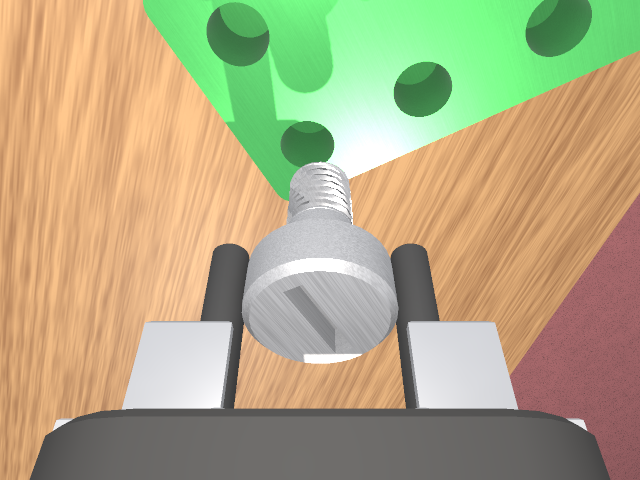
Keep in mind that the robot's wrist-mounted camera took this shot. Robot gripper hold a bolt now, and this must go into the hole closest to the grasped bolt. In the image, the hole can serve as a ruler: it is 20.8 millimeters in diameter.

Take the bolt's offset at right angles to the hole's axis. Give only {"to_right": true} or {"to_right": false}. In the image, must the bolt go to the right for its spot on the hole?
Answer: {"to_right": false}

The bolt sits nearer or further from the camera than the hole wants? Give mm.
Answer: Nearer, 5 mm.
